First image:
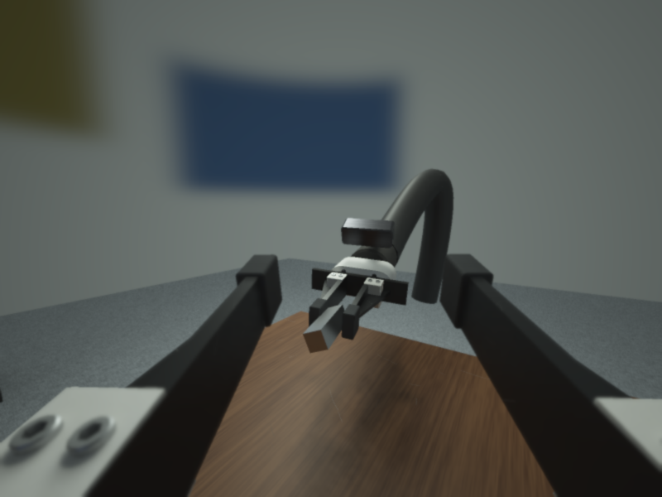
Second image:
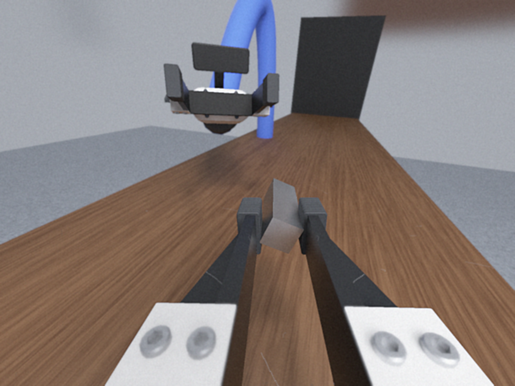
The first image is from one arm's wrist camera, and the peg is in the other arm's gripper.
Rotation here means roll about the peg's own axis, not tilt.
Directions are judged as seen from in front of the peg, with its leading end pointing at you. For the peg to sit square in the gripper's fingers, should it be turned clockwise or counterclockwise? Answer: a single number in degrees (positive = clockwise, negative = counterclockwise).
25

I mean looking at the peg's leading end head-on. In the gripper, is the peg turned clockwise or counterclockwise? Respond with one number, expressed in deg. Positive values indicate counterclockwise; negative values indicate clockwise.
25
